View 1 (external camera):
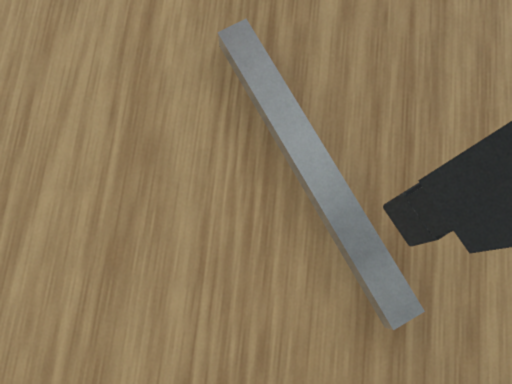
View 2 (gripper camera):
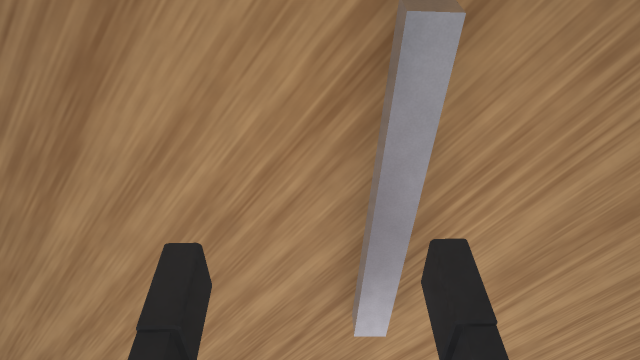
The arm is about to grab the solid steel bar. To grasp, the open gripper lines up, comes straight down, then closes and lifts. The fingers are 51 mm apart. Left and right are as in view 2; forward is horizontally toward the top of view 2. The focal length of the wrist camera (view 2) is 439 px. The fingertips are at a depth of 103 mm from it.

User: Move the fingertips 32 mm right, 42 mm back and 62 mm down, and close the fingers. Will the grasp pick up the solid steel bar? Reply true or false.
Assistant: true

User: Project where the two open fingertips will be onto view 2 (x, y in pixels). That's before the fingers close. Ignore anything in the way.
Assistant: (330, 211) and (456, 209)
